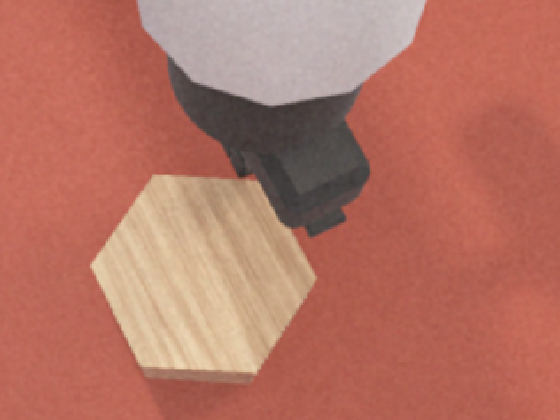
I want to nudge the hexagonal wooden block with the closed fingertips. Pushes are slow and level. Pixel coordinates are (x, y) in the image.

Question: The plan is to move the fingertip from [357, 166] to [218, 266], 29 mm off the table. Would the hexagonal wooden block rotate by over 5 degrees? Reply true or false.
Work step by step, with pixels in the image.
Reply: In the image, it goes mostly left.
The center of mass is at [203, 282]. Projected to the push's height, it's at [203, 276].
The push's line passes through the center of mass.
Pushing left, through the center of mass, slides it with almost no turn.
Answer: false
